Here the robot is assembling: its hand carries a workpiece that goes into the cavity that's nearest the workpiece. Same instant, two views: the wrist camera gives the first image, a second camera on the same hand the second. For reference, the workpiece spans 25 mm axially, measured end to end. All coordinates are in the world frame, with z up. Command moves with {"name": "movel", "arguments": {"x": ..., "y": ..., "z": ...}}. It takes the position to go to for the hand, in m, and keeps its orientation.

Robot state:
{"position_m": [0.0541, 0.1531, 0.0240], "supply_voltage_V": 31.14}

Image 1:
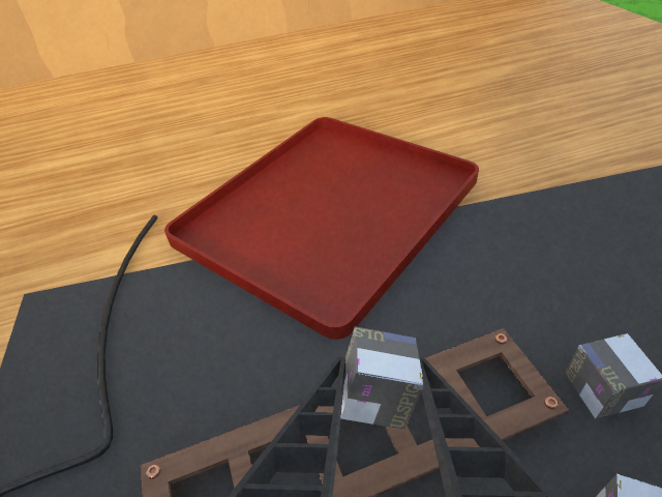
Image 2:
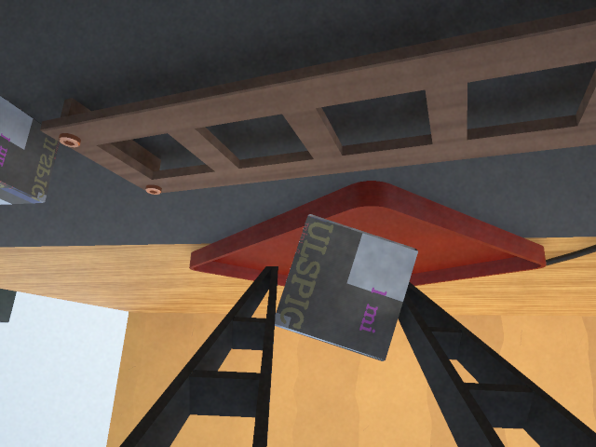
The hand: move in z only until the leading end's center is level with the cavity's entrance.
{"name": "movel", "arguments": {"x": 0.0541, "y": 0.1531, "z": -0.0045}}
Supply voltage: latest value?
31.14 V
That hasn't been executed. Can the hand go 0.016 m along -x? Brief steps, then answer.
Now at [0.0541, 0.1531, 0.0240]
Move by [-0.0160, 0.0000, 0.0000]
x: 0.0541 - 0.0160 = 0.0381
y: 0.1531 + 0.0000 = 0.1531
z: 0.0240 + 0.0000 = 0.0240
Final answer: {"name": "movel", "arguments": {"x": 0.0381, "y": 0.1531, "z": 0.0240}}
